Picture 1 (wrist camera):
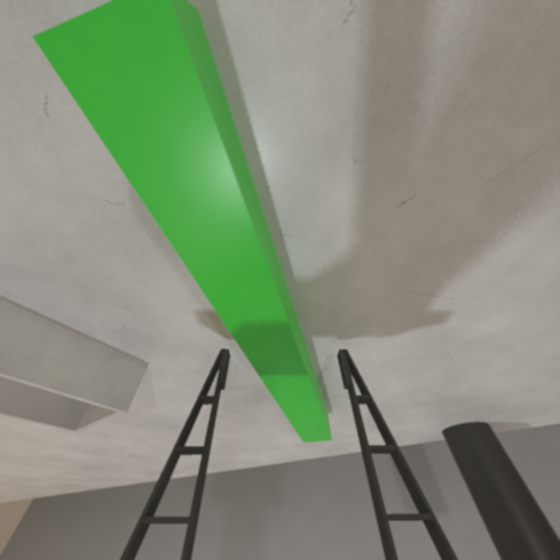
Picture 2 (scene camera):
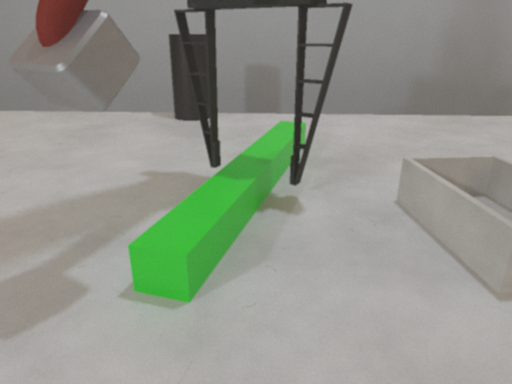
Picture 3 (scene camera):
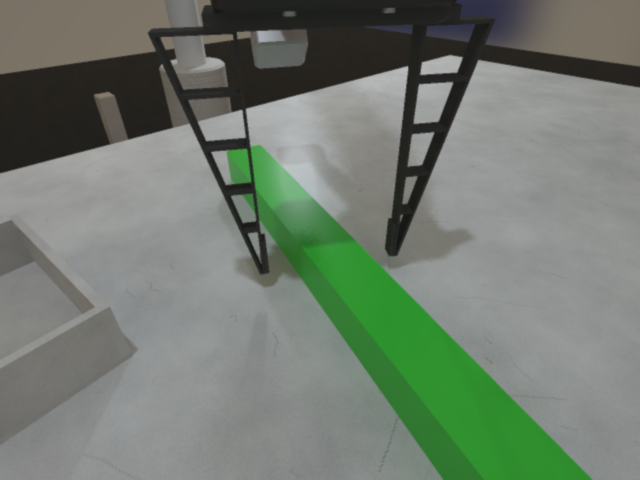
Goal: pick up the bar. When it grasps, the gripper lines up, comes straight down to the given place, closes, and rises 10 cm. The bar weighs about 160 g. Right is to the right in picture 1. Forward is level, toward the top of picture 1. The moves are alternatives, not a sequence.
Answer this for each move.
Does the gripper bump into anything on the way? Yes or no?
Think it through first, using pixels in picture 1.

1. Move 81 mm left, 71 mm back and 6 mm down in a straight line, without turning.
Path of the gripper's tip: (284, 352) to (184, 393)
Height above the table: 10 mm to 5 mm
After 21 mm, a finger hits the bar at (312, 387).
Answer: Yes

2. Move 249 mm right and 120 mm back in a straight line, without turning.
Path of the gripper's tip: (284, 352) to (543, 418)
Height above the table: 10 mm to 10 mm
After 21 mm, a finger hits the bar at (260, 377).
Answer: Yes
